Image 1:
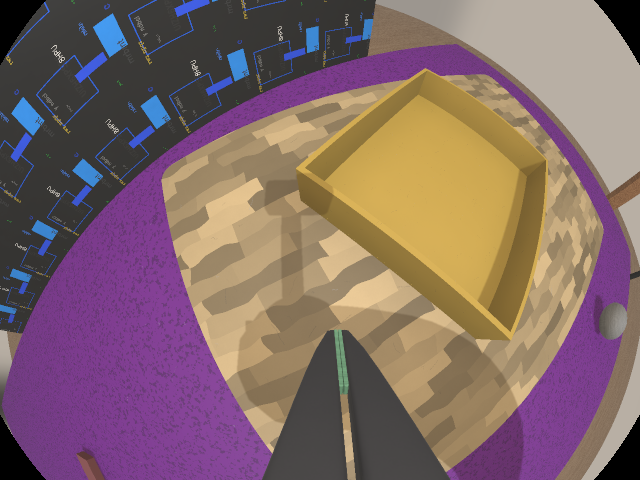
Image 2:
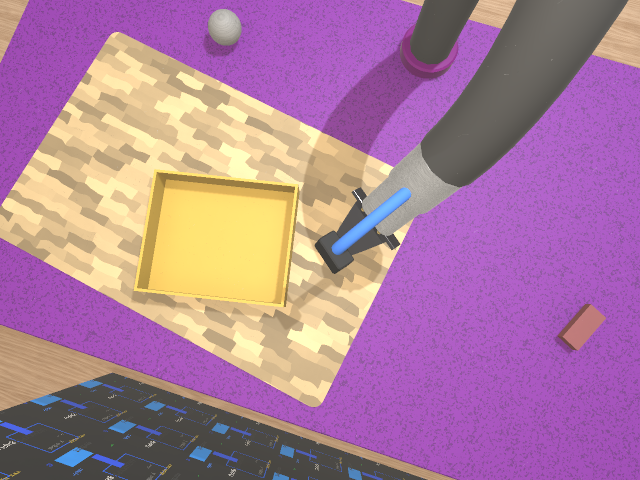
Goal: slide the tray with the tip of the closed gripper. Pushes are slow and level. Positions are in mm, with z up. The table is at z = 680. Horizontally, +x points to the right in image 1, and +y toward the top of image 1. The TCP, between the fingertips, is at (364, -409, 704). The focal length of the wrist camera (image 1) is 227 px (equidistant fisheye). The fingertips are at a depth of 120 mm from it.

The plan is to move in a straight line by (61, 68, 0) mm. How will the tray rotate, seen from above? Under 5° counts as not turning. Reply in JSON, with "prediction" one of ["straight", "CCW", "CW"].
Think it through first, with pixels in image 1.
The push goes from (337, 333) to (424, 222).
In image 1, it goes mostly up.
The center of mass is at (456, 175). Projected to the push's height, it's at (463, 167).
The push's line passes through the center of mass.
Pushing up, through the center of mass, slides it with almost no turn.
Answer: {"prediction": "straight"}
